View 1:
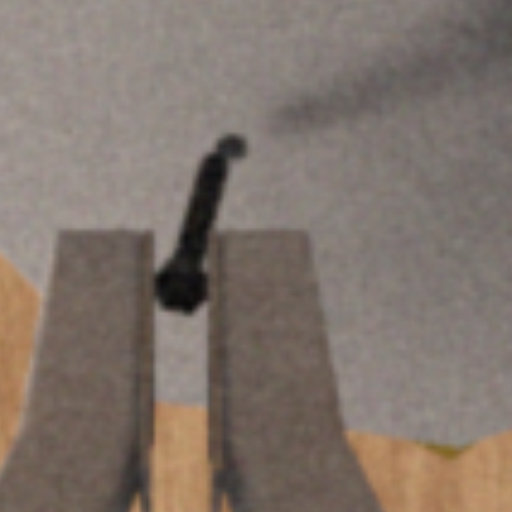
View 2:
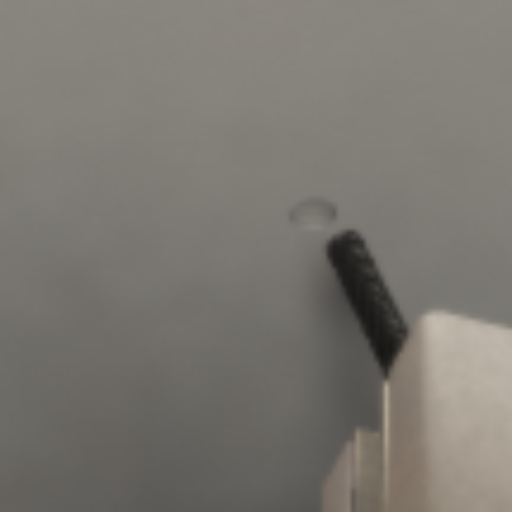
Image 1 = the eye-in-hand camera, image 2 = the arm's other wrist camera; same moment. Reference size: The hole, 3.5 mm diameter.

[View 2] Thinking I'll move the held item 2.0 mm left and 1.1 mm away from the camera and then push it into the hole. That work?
No. Swing the held item's tail end 14.2° left and 3.9° away from the camera, pivoting on its leading end. Then make that move, and slide it straight in.
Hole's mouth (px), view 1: (232, 148)
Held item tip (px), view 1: (214, 165)
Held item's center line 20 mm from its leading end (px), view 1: (183, 278)
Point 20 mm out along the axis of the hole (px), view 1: (236, 292)
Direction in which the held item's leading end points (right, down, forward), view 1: [0.15, -0.59, 0.79]
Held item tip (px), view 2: (343, 244)
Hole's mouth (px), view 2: (313, 214)
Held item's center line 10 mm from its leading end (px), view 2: (389, 339)
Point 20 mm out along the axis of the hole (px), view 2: (336, 431)
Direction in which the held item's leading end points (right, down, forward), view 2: [-0.35, -0.75, 0.56]
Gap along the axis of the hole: 4.1 mm
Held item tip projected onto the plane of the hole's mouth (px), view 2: (338, 202)
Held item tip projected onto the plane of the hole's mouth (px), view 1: (214, 137)
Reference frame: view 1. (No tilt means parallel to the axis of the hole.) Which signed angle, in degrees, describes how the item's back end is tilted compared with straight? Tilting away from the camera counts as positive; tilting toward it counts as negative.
-12.1°
